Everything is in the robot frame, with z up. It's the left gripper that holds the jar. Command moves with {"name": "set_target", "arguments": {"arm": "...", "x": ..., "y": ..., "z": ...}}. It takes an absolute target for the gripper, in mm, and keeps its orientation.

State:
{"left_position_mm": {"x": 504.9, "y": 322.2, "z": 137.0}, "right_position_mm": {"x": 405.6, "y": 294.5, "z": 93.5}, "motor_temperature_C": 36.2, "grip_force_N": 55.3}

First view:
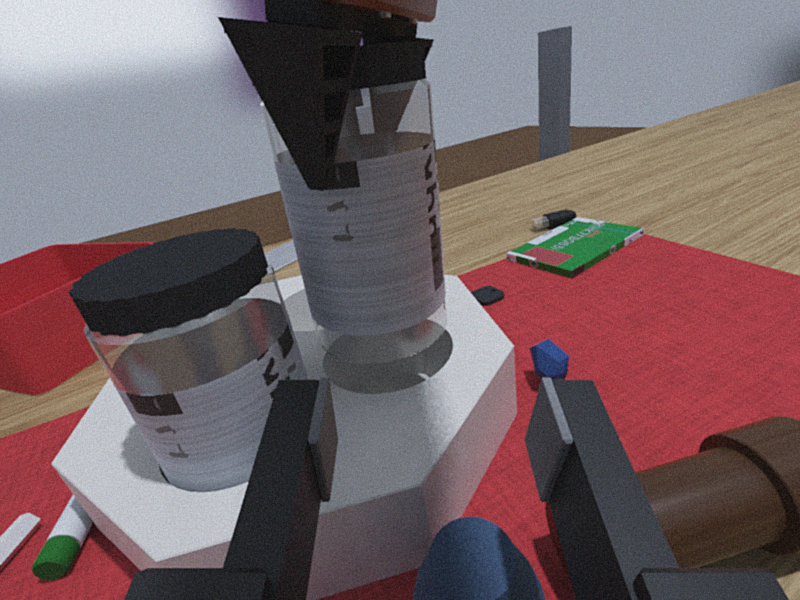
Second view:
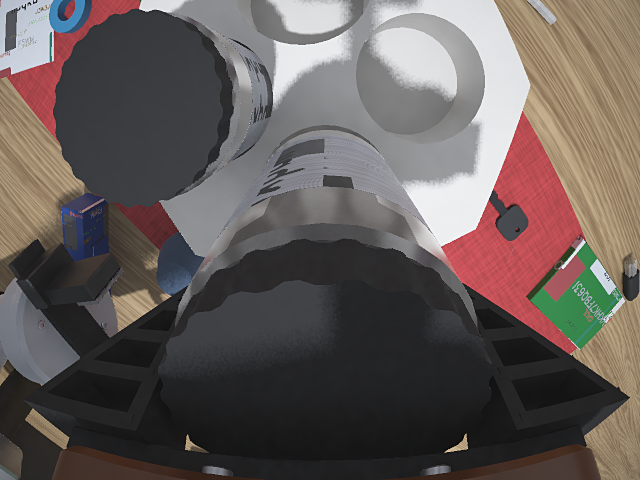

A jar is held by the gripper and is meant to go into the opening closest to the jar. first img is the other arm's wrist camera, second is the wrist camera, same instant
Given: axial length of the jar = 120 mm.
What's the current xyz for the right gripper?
{"x": 405.6, "y": 294.5, "z": 93.5}
